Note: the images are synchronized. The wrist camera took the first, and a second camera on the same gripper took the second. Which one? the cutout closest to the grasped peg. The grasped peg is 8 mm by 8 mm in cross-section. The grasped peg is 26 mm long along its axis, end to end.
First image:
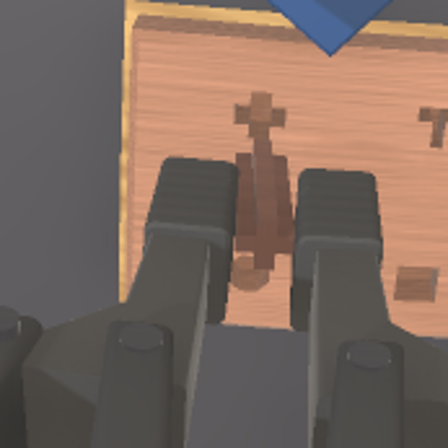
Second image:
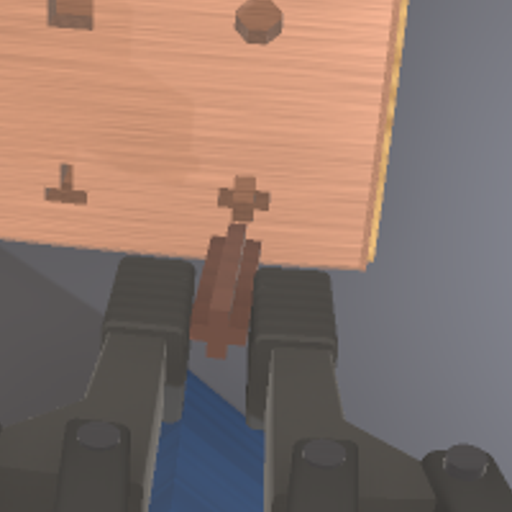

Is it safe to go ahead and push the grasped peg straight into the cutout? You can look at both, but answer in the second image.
Not yet. Swing the grasped peg's tail end 4° right, pivoting on its tip. Move the grasped peg 0.8 mm right. Then push it straight in.
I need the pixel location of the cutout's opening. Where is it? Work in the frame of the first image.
(260, 115)
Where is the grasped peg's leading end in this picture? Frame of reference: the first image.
(260, 161)
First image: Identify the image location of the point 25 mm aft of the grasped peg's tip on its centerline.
(265, 241)
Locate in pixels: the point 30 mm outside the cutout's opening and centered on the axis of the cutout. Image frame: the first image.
(251, 196)
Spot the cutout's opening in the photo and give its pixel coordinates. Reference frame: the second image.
(243, 199)
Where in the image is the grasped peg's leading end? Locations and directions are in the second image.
(236, 245)
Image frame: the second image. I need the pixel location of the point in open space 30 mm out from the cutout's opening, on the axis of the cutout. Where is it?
(239, 289)
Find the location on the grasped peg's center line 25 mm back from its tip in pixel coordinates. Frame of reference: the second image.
(218, 331)
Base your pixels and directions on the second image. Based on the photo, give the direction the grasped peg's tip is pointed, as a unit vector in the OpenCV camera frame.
[0.08, -0.26, 0.96]
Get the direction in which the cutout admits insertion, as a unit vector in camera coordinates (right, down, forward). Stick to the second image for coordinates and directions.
[0.01, -0.27, 0.96]
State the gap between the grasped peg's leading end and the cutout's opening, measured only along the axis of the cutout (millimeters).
17.4 mm
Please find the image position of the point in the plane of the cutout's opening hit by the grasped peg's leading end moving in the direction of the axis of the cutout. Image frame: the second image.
(239, 197)
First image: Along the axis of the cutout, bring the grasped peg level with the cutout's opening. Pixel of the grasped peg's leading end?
(264, 118)
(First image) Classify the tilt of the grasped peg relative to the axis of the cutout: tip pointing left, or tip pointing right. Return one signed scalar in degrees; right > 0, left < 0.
-4
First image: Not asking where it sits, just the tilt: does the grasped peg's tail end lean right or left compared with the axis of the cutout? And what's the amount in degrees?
Right, 4°
